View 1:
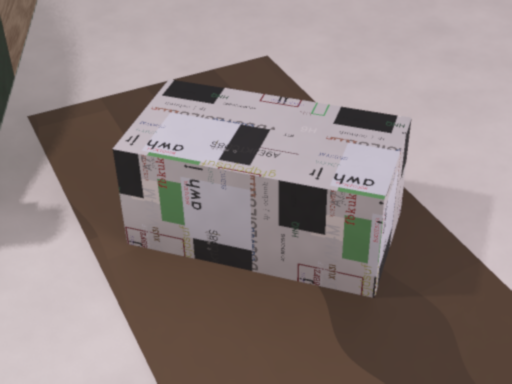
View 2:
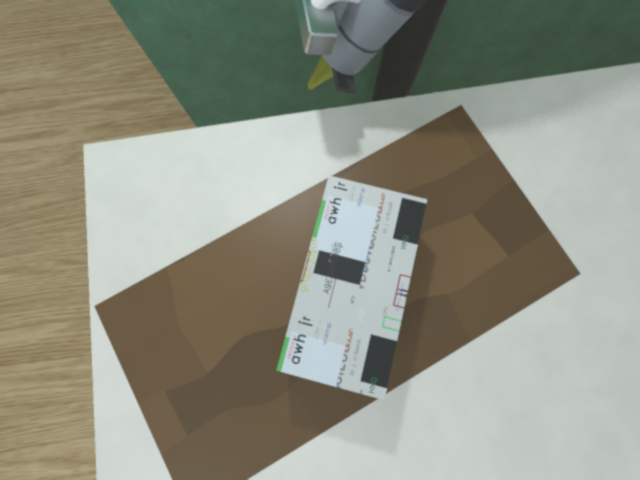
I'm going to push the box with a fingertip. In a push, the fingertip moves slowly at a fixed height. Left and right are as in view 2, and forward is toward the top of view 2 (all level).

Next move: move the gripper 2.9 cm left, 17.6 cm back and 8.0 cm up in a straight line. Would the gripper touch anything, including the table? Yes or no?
No
